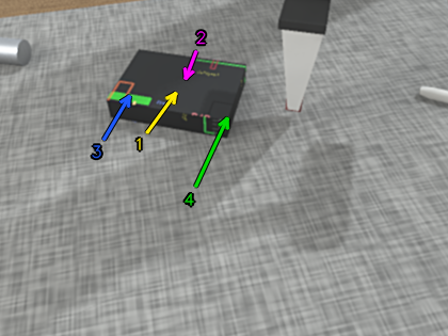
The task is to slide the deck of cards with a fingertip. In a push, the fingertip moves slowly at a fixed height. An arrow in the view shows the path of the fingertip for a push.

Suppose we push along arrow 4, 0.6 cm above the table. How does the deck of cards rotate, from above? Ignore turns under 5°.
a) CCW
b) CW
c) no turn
a
